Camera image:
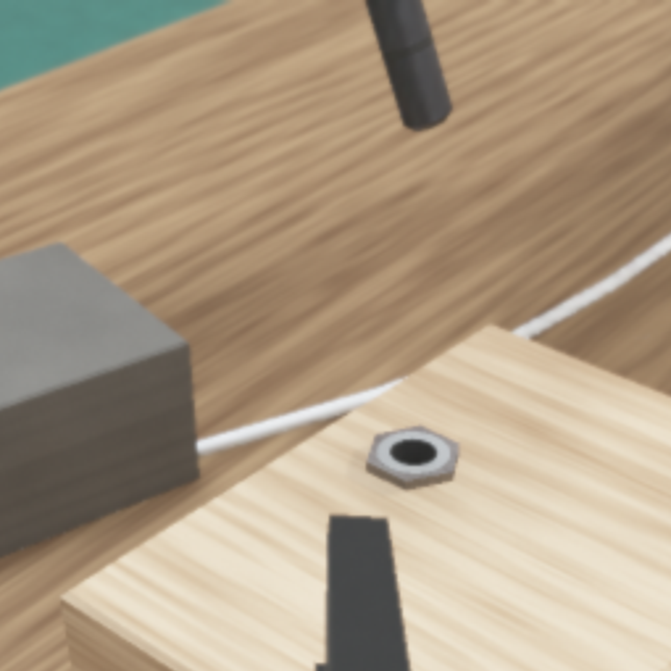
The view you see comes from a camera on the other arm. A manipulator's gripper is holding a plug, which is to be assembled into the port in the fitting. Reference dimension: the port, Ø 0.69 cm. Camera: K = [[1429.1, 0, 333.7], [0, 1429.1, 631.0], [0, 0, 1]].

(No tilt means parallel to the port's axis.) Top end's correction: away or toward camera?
toward

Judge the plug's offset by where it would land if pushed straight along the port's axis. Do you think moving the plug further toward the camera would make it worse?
No

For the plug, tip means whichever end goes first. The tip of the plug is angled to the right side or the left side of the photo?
It is angled to the right side.

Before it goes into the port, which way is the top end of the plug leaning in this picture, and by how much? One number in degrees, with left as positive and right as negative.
19°

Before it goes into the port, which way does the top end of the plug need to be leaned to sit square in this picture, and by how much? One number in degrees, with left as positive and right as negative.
-19°
